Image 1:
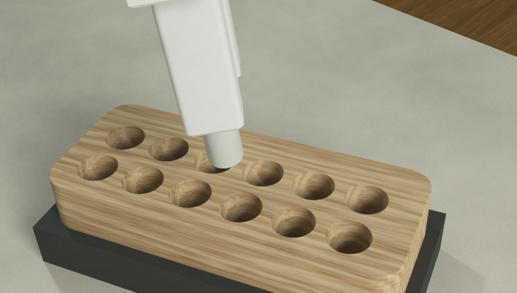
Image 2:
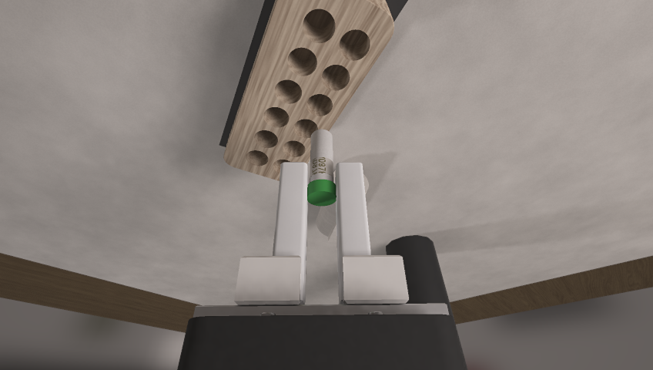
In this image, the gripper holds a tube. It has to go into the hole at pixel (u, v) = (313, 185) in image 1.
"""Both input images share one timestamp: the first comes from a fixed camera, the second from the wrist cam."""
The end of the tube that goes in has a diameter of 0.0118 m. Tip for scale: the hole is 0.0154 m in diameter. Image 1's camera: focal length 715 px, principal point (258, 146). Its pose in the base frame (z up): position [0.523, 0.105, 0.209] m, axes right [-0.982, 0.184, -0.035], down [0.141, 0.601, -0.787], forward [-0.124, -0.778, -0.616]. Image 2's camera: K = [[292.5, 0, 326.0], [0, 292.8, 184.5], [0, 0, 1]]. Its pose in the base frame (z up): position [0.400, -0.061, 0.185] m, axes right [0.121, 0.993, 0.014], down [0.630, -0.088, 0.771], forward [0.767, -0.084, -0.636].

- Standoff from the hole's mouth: 22.9 mm

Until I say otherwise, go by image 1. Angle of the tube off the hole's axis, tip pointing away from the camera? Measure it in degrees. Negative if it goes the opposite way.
0.2
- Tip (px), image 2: (321, 136)
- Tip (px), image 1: (226, 157)
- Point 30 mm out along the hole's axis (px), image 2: (299, 96)
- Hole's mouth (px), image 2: (302, 62)
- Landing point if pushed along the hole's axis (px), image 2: (321, 110)
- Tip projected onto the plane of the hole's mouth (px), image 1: (230, 209)
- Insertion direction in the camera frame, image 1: [0.03, 0.79, 0.62]
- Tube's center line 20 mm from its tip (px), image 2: (321, 165)

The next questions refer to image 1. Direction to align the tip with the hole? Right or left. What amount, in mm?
29.2 mm right

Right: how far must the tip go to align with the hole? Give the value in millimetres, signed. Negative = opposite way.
29.2
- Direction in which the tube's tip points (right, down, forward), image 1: [0.15, 0.78, 0.61]
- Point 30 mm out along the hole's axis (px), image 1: (314, 116)

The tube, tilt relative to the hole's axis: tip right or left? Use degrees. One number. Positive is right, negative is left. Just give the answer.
6.5
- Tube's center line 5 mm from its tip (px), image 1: (223, 145)

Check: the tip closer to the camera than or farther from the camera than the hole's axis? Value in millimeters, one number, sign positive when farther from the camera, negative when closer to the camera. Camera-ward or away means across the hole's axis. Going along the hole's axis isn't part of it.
-11.3

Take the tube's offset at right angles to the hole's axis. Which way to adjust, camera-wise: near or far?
Far.
